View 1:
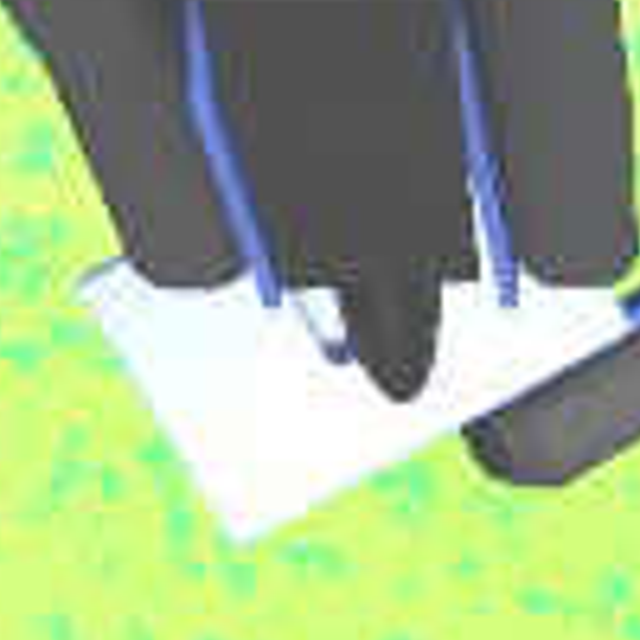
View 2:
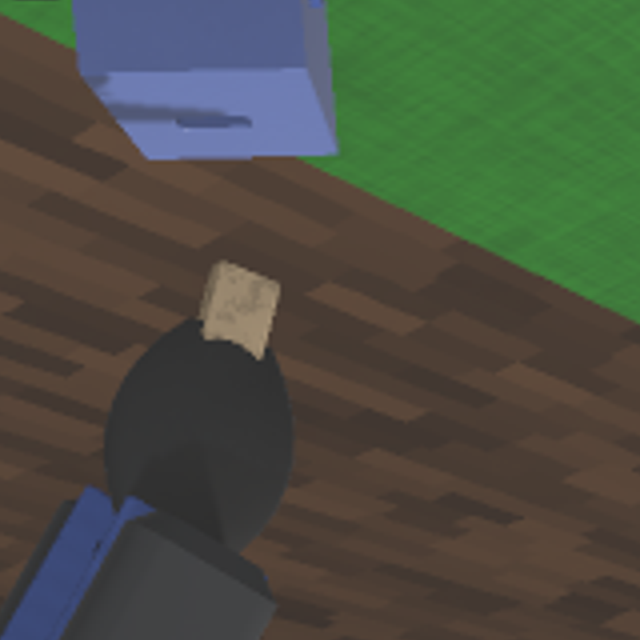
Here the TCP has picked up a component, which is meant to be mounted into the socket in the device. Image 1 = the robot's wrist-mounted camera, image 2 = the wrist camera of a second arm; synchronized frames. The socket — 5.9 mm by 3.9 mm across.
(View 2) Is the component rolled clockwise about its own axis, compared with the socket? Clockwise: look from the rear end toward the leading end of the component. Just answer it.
yes
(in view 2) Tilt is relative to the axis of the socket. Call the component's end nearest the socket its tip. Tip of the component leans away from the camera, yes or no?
Yes
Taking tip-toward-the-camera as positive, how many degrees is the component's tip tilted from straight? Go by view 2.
-3 degrees
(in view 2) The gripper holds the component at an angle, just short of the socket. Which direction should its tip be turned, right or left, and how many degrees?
Left, 20 degrees
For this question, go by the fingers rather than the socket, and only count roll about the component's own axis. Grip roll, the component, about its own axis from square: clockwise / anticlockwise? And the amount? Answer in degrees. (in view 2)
4 deg anticlockwise
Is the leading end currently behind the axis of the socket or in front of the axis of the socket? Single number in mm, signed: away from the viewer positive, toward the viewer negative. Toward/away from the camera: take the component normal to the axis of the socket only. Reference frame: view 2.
-2.7
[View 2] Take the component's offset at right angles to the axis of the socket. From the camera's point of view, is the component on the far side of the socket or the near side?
The near side
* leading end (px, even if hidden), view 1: [398, 329]
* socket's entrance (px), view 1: [335, 307]
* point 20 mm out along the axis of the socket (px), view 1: [345, 328]
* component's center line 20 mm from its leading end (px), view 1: [374, 210]
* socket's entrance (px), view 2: [213, 122]
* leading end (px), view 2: [246, 274]
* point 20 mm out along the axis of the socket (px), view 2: [237, 373]
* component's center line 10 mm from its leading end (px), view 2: [215, 392]
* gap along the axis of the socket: 12.5 mm
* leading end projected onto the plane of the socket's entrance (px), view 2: [231, 114]
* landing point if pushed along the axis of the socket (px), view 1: [388, 316]
